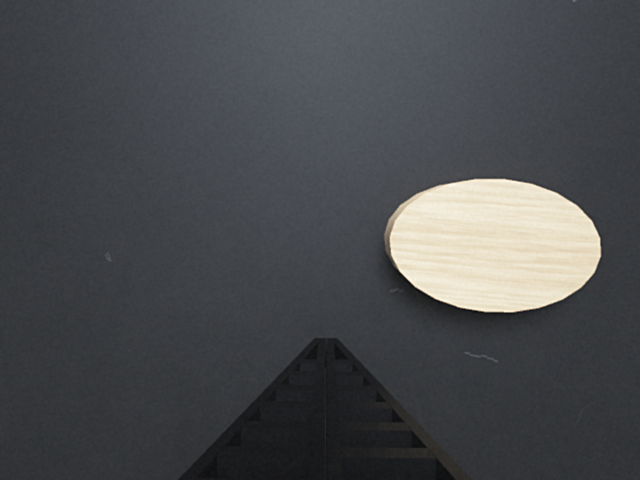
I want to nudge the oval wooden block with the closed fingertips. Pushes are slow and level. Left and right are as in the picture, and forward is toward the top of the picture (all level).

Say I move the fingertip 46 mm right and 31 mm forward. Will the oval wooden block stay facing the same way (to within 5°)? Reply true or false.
true
